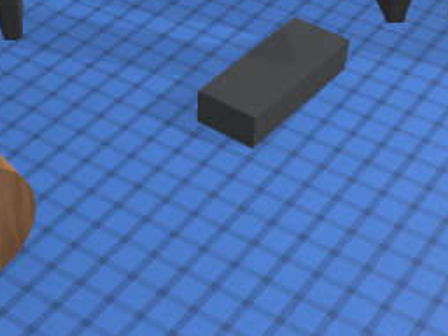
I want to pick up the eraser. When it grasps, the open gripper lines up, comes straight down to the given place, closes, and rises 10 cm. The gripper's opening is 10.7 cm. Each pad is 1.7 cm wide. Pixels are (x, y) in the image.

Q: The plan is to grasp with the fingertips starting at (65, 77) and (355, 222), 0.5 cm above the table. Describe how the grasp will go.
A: The fingers miss it, and close on air.
